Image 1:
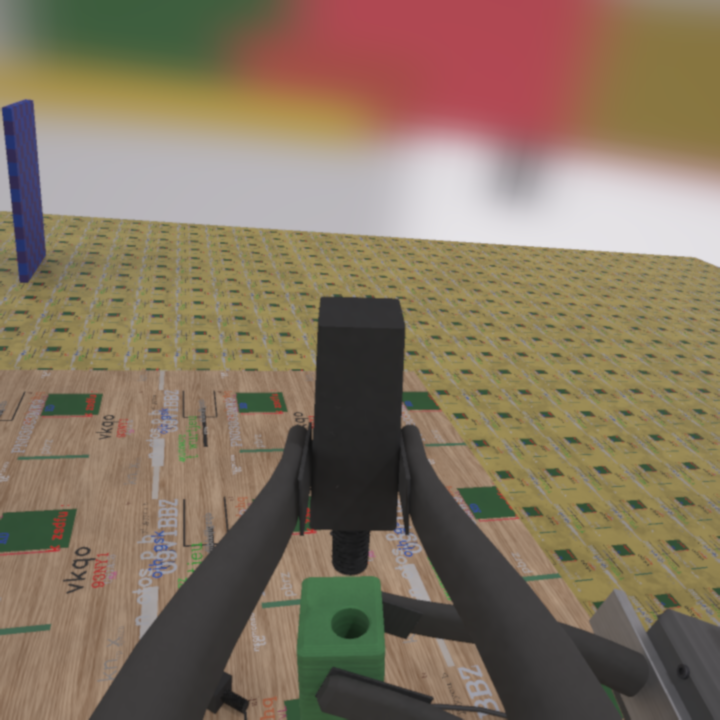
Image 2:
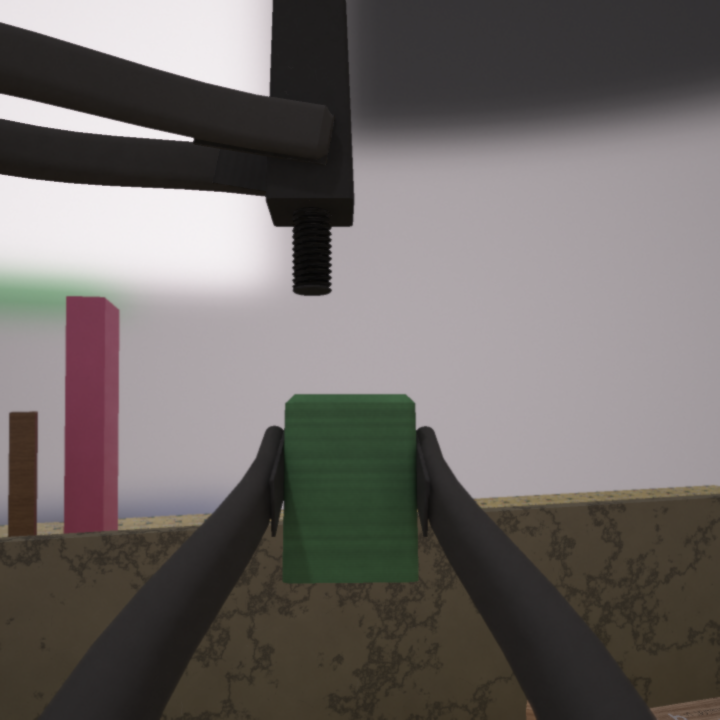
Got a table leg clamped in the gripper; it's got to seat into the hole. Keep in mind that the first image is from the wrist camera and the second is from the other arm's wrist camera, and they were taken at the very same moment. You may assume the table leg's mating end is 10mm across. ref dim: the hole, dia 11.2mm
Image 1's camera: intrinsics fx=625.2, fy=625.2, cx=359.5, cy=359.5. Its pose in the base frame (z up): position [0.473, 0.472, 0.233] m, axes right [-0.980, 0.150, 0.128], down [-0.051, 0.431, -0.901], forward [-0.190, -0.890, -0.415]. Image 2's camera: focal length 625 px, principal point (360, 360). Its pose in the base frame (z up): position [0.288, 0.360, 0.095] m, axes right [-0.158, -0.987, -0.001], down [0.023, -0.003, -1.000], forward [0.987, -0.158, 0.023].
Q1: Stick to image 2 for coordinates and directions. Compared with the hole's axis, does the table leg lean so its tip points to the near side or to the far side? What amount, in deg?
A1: 2° to the far side
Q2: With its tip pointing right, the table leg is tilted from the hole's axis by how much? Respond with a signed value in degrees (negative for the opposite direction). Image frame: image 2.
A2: 1
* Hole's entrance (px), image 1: (350, 621)
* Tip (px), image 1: (350, 563)
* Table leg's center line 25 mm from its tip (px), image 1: (353, 486)
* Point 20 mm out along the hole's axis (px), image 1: (349, 568)
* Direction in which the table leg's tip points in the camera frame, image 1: [-0.04, 0.90, 0.43]
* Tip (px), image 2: (312, 292)
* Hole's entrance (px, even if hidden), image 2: (328, 397)
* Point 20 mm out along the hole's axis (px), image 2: (329, 315)
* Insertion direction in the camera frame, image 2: [0.00, 0.99, -0.15]
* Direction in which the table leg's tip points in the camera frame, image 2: [0.01, 0.99, -0.11]
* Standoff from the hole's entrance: 25.9 mm
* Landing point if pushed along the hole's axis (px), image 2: (311, 397)
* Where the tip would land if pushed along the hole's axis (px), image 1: (350, 633)
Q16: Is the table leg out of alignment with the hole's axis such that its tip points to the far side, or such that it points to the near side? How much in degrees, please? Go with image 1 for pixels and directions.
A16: 1° to the far side
